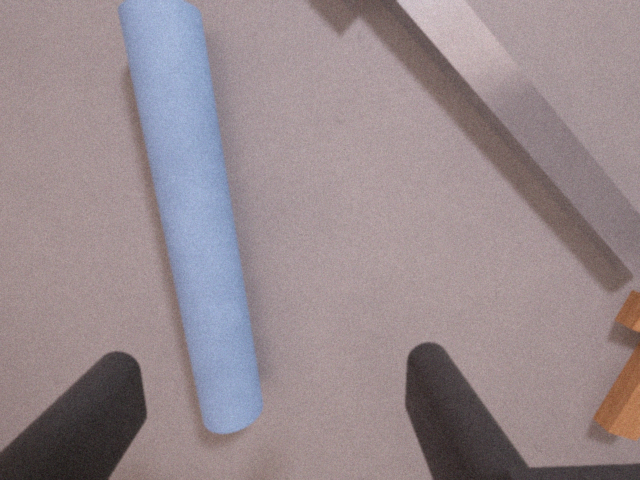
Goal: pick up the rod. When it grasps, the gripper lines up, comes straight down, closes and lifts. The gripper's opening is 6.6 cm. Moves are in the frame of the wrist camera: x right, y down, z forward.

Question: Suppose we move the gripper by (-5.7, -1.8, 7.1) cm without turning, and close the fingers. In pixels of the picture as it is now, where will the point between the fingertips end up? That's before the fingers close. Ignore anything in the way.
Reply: (171, 280)

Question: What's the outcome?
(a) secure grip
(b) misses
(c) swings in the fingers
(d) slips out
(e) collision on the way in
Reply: b

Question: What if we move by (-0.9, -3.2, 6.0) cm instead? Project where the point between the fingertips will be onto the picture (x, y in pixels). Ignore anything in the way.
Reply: (272, 252)
